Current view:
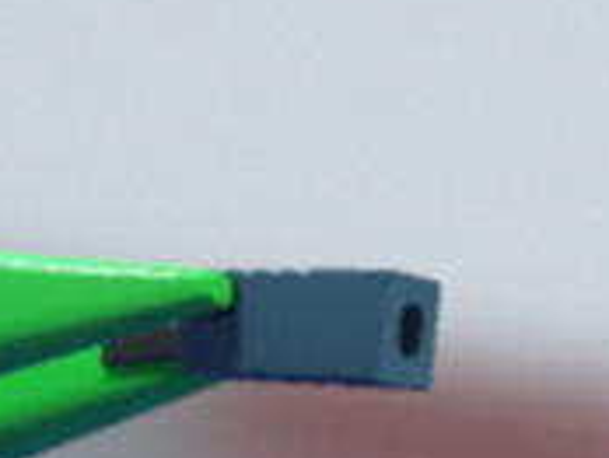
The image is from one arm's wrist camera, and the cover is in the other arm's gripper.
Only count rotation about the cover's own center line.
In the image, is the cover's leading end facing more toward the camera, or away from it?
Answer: Toward
